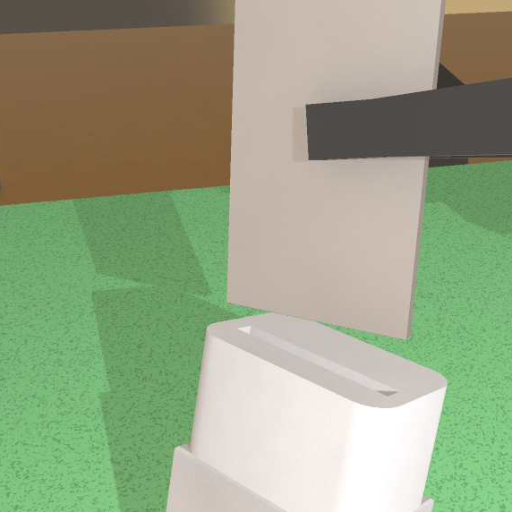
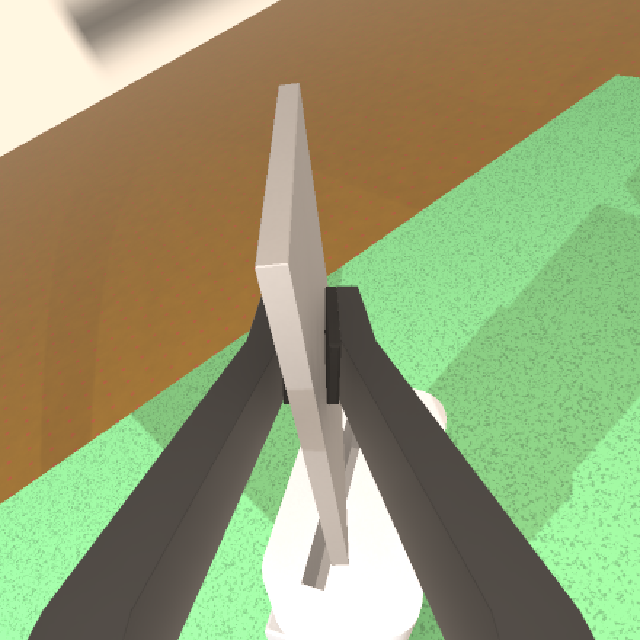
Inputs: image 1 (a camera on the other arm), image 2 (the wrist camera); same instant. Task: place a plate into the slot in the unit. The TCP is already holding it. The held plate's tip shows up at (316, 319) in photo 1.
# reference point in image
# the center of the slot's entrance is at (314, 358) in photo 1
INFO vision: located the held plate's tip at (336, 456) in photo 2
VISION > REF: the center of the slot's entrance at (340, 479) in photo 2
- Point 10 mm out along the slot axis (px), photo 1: (319, 329)
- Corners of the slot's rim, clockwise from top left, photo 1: (237, 328), (250, 325), (400, 391), (387, 396)
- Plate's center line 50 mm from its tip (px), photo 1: (326, 161)
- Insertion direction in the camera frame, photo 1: [-0.19, 0.96, 0.21]
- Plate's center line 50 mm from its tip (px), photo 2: (316, 344)
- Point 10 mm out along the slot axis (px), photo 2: (341, 465)
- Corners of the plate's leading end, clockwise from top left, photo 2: (327, 375), (340, 374), (349, 565), (331, 565)
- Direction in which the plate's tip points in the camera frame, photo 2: [0.13, 0.74, 0.67]
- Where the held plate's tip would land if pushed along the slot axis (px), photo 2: (336, 476)
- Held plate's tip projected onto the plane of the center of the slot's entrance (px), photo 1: (309, 358)
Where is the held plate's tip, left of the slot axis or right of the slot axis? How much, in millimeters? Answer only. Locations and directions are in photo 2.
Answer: Left, 1.4 mm
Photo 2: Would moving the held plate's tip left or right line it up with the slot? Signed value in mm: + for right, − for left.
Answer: 1.4
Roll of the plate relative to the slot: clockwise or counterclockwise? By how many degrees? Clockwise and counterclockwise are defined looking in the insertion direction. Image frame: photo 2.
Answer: Counterclockwise, 16°
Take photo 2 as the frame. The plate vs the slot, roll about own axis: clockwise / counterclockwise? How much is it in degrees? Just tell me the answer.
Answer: Counterclockwise, 16°
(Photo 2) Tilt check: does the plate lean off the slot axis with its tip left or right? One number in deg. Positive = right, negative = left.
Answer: 6
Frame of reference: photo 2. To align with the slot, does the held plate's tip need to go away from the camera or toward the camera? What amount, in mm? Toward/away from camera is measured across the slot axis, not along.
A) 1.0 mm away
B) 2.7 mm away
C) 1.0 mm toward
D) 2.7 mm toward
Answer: C
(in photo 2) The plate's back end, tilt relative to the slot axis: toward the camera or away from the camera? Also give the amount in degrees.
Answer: Away, 4°
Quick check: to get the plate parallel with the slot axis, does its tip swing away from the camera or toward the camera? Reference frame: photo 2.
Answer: Away
